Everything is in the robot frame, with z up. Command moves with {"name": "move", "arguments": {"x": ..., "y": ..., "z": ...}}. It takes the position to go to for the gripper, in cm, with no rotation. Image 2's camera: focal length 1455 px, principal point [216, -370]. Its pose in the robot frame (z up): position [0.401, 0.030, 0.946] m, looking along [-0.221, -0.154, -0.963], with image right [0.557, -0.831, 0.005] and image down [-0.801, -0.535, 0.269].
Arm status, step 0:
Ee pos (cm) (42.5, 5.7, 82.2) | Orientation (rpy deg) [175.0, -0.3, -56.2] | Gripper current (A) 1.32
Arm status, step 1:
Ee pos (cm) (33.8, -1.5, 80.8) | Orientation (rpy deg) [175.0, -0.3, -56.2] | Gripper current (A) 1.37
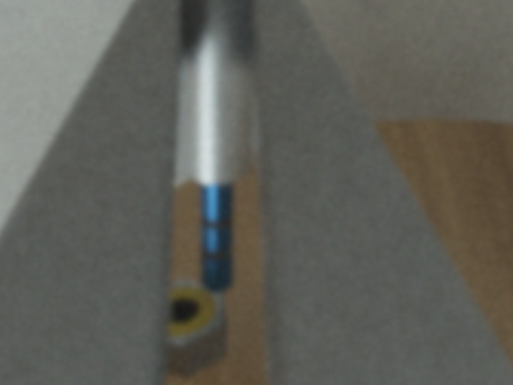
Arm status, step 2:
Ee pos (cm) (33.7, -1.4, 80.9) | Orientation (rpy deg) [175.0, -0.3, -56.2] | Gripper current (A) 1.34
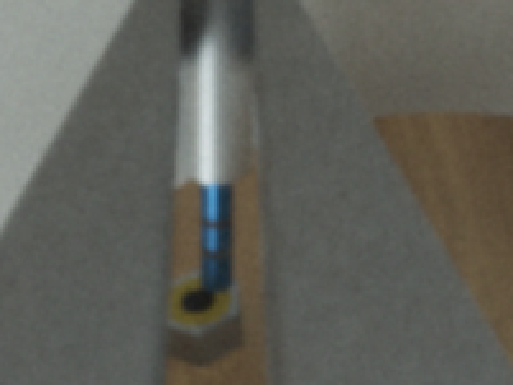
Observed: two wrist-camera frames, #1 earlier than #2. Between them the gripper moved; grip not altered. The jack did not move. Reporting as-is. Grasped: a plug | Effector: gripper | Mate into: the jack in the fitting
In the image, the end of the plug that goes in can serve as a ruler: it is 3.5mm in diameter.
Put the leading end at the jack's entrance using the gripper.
{"name": "move", "arguments": {"x": 33.4, "y": -1.4, "z": 80.9}}
